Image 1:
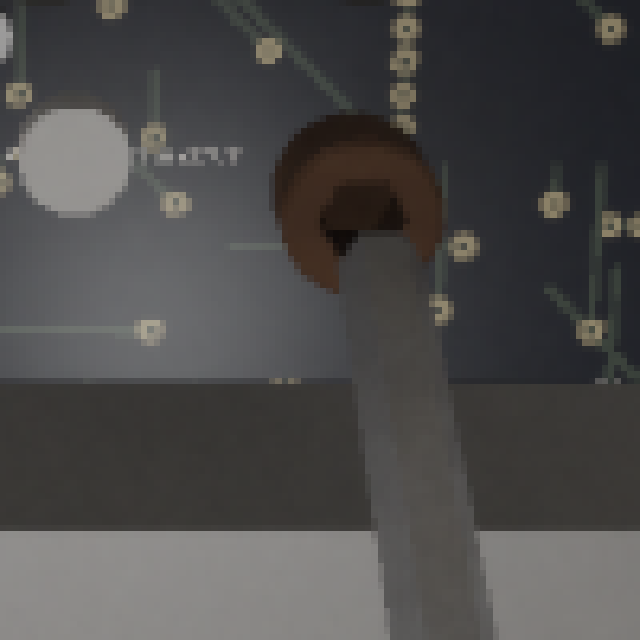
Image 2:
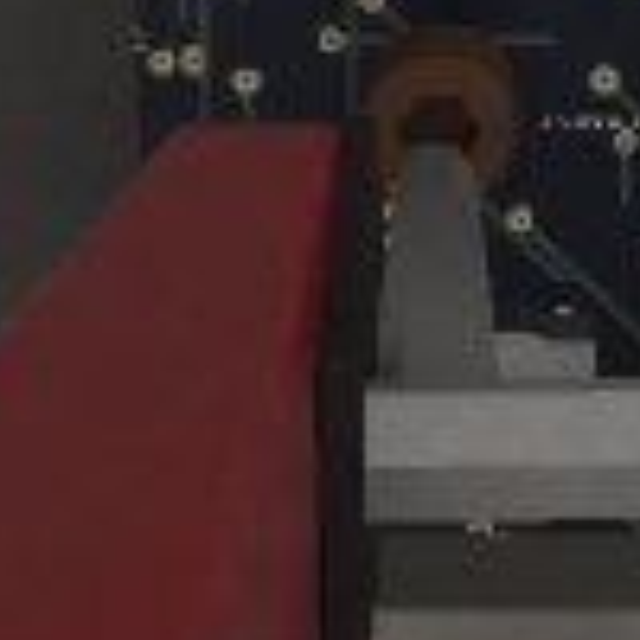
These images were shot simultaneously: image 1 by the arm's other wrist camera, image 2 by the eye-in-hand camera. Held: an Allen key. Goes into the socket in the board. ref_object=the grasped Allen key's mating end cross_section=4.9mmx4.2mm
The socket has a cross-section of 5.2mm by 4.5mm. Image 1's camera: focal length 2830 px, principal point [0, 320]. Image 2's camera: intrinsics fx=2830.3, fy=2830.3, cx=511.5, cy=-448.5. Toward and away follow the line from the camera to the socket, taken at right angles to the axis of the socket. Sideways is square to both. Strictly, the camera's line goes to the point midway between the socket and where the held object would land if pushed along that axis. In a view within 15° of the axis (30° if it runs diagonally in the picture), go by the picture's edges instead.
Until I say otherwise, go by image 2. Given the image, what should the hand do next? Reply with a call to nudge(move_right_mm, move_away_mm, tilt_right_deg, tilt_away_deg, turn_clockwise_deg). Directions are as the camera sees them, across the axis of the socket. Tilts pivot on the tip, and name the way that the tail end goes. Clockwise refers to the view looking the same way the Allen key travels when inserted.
nudge(0.0, 0.1, 0, 14, 0)
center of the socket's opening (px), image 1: [363, 220]
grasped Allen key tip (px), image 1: [380, 263]
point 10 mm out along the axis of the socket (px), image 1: [384, 269]
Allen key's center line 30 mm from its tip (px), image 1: [436, 595]
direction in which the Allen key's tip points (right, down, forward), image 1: [0.03, -0.53, 0.85]
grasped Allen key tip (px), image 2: [435, 181]
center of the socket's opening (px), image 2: [438, 132]
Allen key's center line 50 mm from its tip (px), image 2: [436, 341]
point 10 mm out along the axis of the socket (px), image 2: [434, 195]
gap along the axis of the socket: 8.2 mm
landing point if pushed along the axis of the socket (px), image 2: [438, 130]
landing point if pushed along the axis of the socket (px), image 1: [363, 222]
